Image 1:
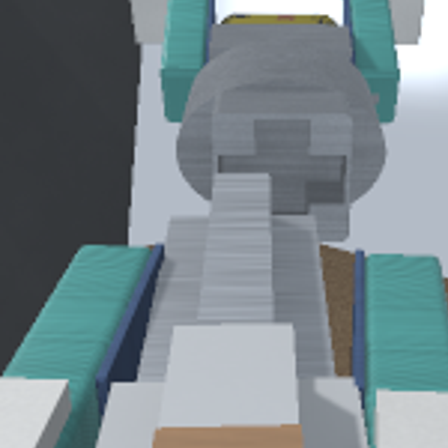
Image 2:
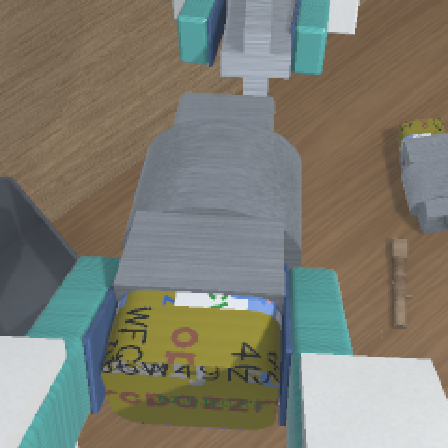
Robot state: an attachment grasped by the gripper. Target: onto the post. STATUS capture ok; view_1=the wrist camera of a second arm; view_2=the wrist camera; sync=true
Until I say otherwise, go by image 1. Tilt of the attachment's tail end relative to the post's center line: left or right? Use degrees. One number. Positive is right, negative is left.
0.8
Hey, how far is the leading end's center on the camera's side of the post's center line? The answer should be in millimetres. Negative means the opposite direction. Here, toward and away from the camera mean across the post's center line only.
-3
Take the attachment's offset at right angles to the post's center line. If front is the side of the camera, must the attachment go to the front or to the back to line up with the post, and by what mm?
To the front, 3 mm.
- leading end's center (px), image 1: [282, 180]
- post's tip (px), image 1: [243, 239]
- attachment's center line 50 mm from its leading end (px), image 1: [280, 100]
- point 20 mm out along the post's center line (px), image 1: [245, 190]
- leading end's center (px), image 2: [228, 134]
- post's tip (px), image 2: [255, 65]
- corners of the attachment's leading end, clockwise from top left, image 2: [179, 91], [275, 96], [271, 171], [186, 167]
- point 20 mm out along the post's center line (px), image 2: [253, 101]
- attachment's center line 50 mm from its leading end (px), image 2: [210, 262]
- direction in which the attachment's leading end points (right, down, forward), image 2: [0.07, -0.76, 0.64]
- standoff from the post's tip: 32 mm
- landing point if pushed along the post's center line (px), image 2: [234, 73]
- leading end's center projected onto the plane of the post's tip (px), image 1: [286, 256]
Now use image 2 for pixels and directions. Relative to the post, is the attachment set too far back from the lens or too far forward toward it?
Too far back from the lens, 4 mm.
